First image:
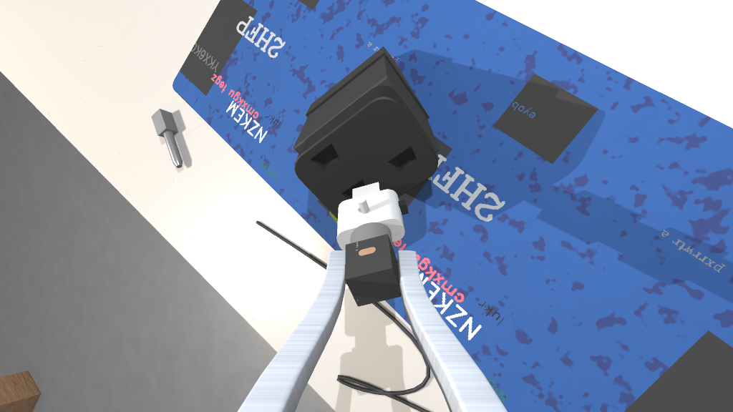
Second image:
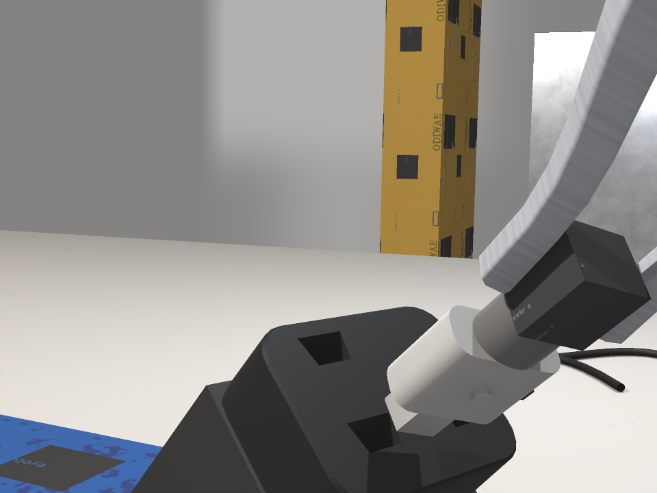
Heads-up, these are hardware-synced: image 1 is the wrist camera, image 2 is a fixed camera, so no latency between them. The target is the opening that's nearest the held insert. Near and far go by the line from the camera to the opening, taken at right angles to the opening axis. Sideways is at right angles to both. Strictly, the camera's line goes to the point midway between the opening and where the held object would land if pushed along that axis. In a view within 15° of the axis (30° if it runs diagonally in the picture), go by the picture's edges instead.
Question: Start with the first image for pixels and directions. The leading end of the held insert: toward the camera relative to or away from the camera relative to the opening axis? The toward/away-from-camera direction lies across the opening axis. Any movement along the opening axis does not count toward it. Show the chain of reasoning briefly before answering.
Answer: The first image: tip at (367, 191), opening at (356, 192)
The second image: tip at (410, 418), opening at (377, 432)
Let g be the gap along the axis, d the offset away from the first image's camera, and s the offset to the right in the first image
s ≈ 6.2 mm
In the first image it looks -0.8 mm out along the axis: 0.48 g + 0.87 d - 0.03 s = -0.8
In the second image it looks 8.4 mm out along the axis: 0.73 g - 0.6 d + 0.32 s = 8.4
Solving: g = 5.6 mm, d = -3.8 mm
Final answer: toward
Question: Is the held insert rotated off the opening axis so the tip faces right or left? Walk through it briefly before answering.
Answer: Tip at (367, 191)
50 mm back along its center line: (372, 252)
If it were straight, that would be at (366, 246)
The difference has a component of 5.9 px right
At about 2.26 px/mm, that's 5.9 / 2.26 = 2.6 mm
Its rear end leans asin(2.6 / 50) = 3° that way, so its tip points left
Final answer: left
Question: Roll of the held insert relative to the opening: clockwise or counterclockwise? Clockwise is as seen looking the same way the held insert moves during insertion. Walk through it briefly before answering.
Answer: Across its tip, its midline runs from (355, 194) to (379, 188)
Matched to the opening, that would run from (357, 198) to (377, 184)
So it's rolled about 21° clockwise
Final answer: clockwise
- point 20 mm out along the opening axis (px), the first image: (355, 210)
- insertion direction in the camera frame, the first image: [0.00, -0.51, 0.86]
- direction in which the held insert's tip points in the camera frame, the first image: [-0.05, -0.57, 0.82]
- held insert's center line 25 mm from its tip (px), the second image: (470, 369)
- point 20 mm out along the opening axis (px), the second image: (419, 388)
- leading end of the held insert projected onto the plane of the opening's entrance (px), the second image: (399, 430)
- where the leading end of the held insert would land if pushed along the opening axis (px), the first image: (367, 186)
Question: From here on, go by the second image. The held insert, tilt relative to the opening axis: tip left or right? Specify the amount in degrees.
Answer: 5° left
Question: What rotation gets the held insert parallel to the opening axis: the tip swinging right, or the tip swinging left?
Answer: right
